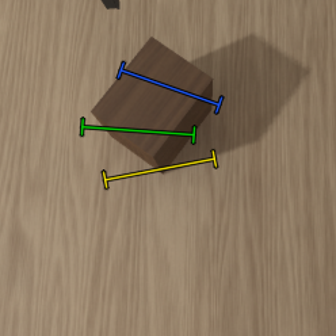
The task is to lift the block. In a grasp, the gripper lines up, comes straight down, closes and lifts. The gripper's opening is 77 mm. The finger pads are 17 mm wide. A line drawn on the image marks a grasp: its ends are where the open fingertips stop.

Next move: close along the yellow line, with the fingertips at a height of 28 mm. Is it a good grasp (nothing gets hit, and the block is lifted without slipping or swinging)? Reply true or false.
false
